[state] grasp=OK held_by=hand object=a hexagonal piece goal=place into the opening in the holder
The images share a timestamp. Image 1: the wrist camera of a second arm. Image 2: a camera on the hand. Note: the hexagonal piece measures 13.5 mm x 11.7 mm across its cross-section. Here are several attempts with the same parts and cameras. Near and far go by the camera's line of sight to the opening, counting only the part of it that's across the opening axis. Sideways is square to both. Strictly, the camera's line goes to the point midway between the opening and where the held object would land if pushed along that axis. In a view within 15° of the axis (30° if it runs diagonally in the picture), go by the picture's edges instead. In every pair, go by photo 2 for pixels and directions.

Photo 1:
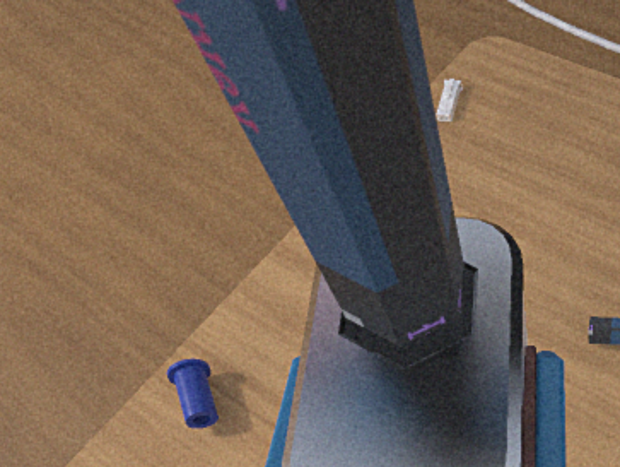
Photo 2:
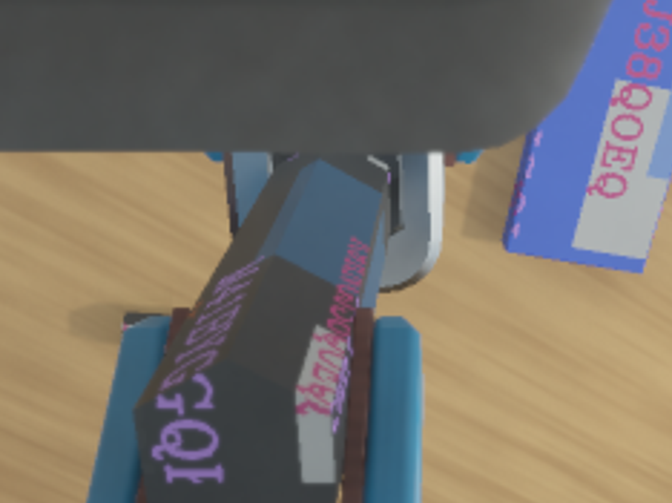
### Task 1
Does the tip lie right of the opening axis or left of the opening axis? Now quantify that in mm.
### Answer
0.0 mm

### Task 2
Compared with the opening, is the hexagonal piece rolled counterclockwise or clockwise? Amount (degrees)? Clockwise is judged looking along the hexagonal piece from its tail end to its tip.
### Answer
0.0 degrees

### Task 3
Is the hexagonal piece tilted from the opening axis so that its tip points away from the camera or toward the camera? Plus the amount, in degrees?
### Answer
0.0 degrees

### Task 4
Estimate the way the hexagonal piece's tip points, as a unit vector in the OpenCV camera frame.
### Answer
[-0.02, -0.44, 0.90]

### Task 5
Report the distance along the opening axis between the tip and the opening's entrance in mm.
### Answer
2.1 mm

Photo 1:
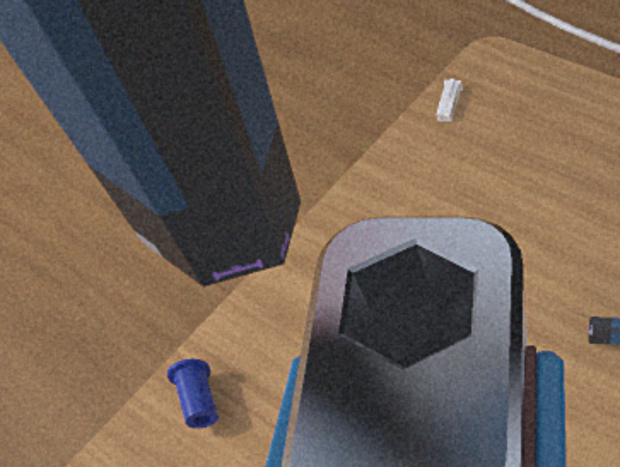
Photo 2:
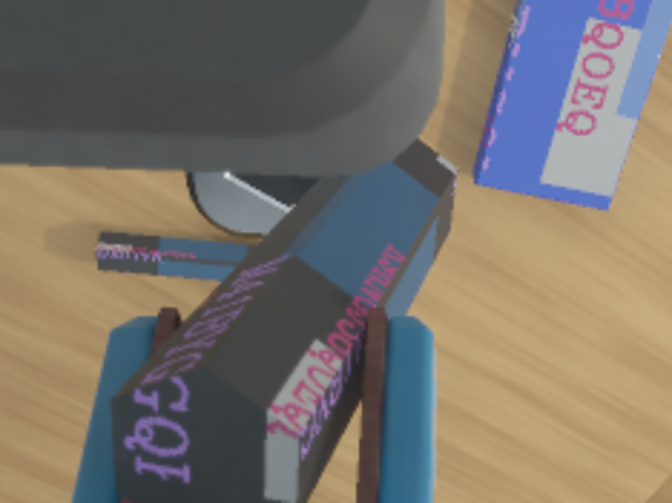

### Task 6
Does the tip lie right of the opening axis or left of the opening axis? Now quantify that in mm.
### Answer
right, 13.2 mm

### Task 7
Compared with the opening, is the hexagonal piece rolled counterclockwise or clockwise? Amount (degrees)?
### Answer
clockwise, 4.4 degrees

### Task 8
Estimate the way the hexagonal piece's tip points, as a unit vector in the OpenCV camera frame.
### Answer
[0.15, -0.46, 0.88]

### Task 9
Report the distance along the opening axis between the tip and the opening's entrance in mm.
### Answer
13.1 mm

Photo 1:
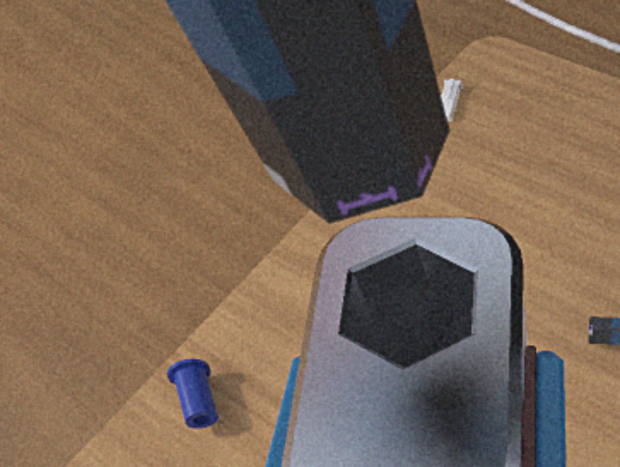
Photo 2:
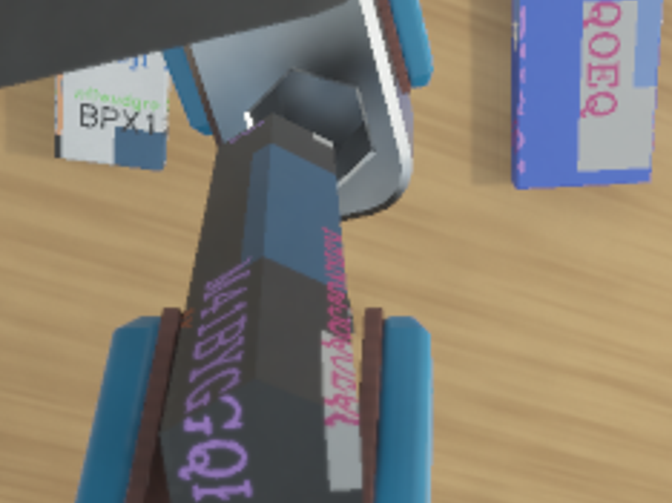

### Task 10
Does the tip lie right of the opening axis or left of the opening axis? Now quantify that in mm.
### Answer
left, 1.6 mm

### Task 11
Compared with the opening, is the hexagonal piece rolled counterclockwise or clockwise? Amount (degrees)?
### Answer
clockwise, 12.6 degrees

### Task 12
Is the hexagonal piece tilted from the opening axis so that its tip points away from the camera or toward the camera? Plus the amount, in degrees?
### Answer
toward, 0.1 degrees

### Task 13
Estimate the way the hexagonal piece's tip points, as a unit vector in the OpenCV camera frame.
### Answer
[-0.15, -0.49, 0.86]

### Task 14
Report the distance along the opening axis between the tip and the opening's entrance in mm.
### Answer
22.3 mm

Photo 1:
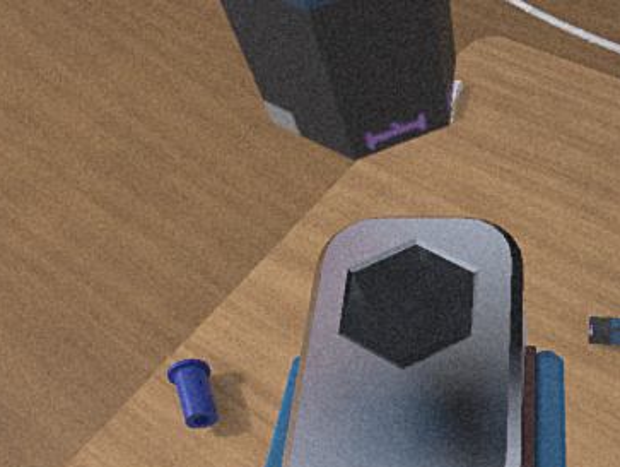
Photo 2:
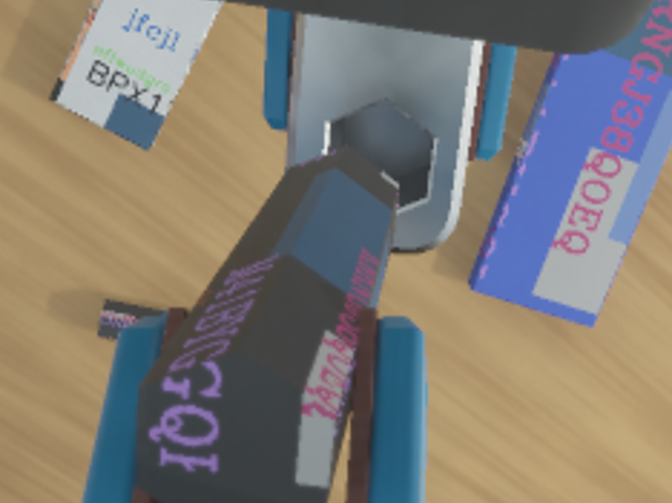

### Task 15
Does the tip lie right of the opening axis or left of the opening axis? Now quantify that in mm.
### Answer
left, 2.2 mm

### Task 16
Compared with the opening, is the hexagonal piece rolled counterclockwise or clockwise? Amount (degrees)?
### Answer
clockwise, 0.1 degrees

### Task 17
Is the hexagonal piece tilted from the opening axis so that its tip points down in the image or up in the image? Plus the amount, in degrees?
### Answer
up, 2.4 degrees

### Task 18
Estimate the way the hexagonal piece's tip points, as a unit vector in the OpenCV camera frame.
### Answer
[-0.01, -0.41, 0.91]

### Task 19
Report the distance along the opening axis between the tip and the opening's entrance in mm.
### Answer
26.8 mm
